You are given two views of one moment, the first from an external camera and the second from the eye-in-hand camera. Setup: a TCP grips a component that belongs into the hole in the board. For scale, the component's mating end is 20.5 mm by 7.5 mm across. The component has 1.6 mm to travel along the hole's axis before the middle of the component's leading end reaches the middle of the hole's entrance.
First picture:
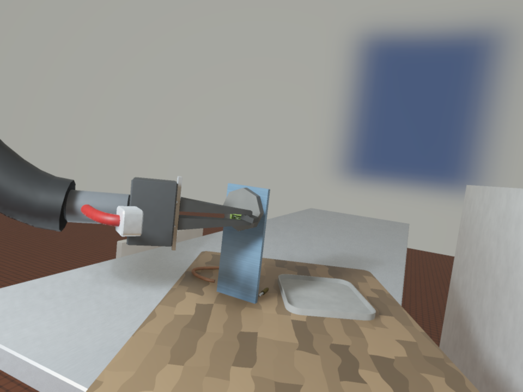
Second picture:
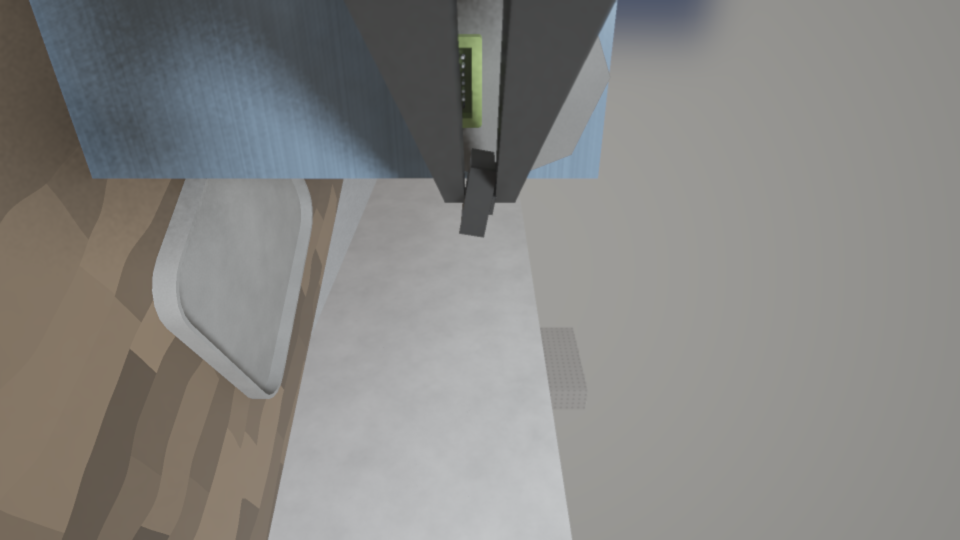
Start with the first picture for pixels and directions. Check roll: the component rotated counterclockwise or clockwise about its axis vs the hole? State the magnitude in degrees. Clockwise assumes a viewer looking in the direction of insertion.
10° clockwise
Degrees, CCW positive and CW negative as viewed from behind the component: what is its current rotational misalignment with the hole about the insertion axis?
-10°
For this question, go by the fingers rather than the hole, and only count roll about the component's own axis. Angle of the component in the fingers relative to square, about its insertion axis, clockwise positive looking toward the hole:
+10°
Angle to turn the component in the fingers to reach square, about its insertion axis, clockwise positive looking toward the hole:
-10°
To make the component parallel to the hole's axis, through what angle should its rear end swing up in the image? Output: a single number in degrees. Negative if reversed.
1
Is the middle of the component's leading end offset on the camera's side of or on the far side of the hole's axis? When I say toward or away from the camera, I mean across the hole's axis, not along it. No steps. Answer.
Camera's side
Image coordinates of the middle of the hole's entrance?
[237, 217]
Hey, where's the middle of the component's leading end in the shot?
[253, 217]
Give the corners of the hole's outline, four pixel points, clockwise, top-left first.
[231, 214], [242, 216], [242, 221], [231, 219]
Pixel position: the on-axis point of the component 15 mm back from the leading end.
[248, 218]
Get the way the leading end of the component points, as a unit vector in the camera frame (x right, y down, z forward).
[0.43, -0.04, 0.90]
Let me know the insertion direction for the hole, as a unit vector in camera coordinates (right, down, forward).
[0.46, -0.03, 0.89]
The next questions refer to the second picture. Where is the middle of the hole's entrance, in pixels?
[459, 84]
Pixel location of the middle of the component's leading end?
[477, 178]
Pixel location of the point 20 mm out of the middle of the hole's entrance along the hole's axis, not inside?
[456, 96]
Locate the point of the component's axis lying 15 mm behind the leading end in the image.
[477, 195]
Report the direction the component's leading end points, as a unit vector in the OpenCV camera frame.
[0.00, -0.51, 0.86]
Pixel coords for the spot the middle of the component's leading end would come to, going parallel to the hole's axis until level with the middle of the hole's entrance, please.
[477, 177]
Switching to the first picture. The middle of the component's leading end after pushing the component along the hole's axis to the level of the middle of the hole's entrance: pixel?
[253, 217]
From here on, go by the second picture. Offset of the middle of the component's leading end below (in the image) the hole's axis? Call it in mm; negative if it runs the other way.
30.4
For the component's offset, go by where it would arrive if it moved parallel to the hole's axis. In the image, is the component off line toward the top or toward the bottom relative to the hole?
Toward the bottom
